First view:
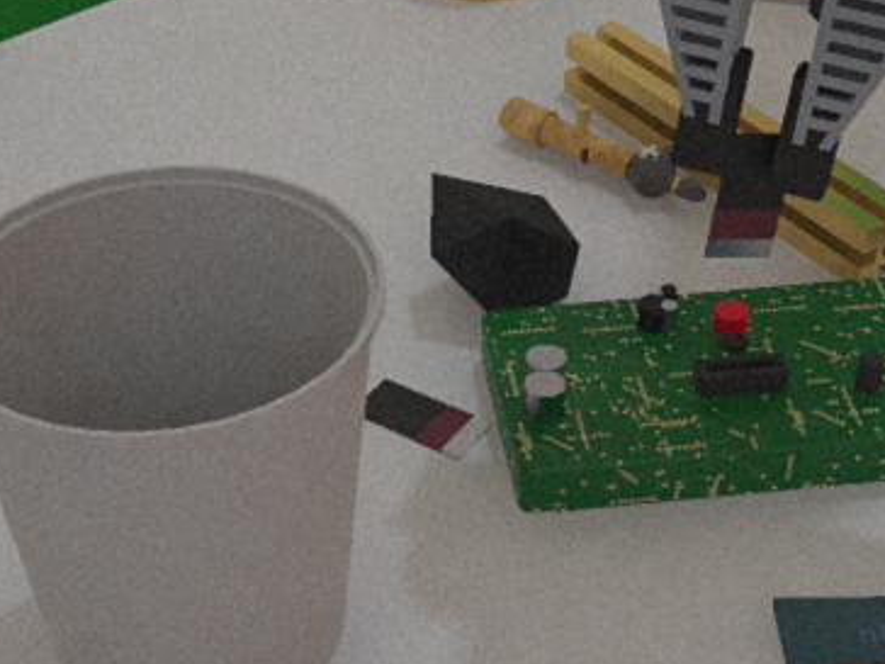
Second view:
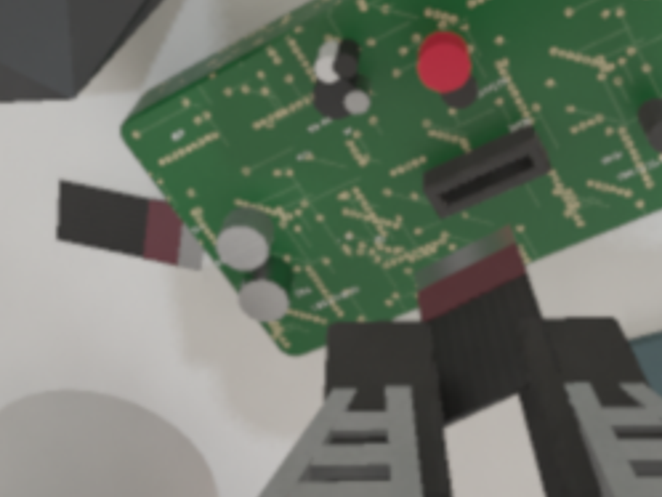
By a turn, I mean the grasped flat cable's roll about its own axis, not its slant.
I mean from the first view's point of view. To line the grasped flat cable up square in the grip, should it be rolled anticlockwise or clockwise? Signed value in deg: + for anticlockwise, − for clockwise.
-29

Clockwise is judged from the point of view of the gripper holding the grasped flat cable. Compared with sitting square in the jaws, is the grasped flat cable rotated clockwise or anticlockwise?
Anticlockwise
